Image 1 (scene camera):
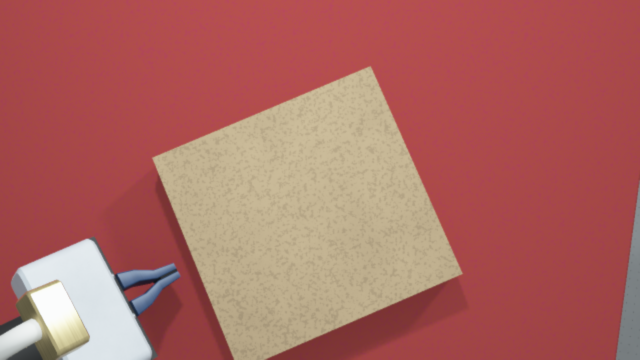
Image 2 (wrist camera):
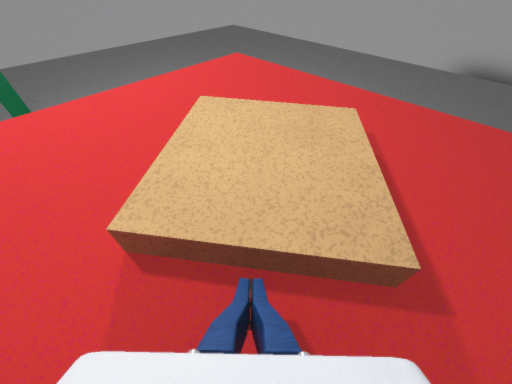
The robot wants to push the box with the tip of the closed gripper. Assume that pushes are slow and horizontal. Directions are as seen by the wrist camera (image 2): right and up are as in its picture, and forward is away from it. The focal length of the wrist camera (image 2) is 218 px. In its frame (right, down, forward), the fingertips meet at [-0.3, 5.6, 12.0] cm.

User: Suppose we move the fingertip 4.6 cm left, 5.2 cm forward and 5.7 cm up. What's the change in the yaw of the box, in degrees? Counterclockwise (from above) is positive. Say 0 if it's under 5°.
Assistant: -23

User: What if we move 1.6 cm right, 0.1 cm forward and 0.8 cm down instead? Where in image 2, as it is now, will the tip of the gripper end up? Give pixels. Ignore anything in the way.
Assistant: [279, 306]

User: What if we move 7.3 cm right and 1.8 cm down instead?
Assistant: [382, 325]
